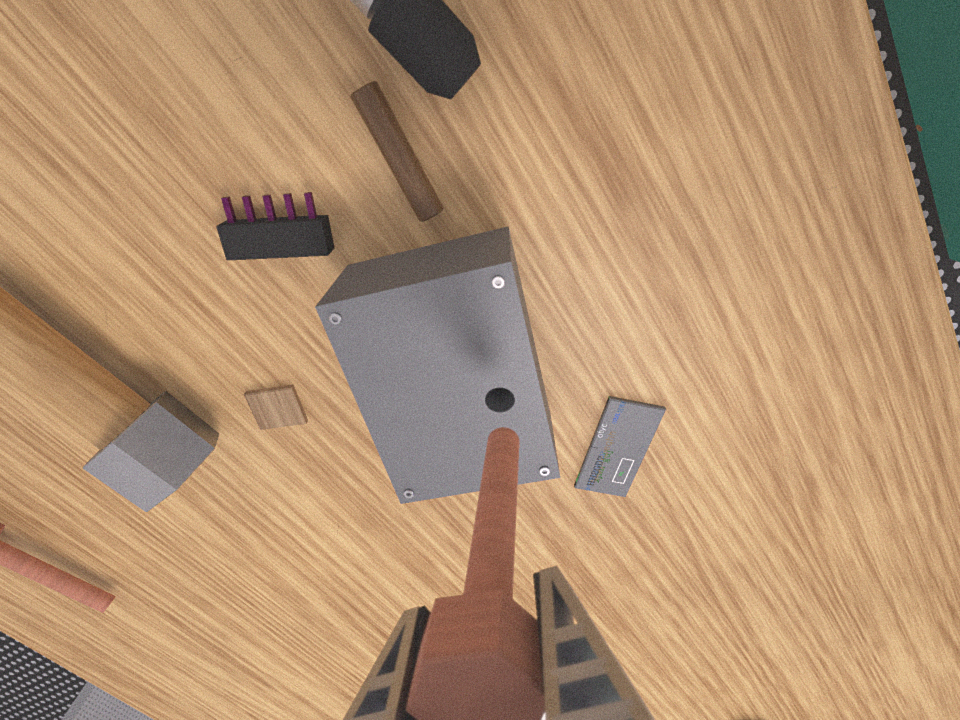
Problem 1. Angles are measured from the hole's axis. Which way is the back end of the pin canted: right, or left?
It's canted left.

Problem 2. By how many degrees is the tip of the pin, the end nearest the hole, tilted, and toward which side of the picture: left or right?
3° to the right

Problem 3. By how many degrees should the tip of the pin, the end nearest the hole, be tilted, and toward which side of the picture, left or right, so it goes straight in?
3° to the left

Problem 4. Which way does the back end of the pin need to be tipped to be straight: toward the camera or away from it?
The back end needs to be tipped away from the camera.

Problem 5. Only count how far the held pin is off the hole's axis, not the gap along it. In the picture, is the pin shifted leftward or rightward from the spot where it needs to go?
It's shifted rightward.

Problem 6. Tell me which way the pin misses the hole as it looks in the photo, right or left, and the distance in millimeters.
Right, 1.1 millimeters

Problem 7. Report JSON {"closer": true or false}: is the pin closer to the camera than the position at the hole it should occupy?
{"closer": true}

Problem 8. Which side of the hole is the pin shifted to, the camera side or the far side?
The camera side, 3.7 mm.

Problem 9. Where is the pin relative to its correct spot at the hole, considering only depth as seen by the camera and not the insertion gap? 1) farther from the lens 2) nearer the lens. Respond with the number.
2
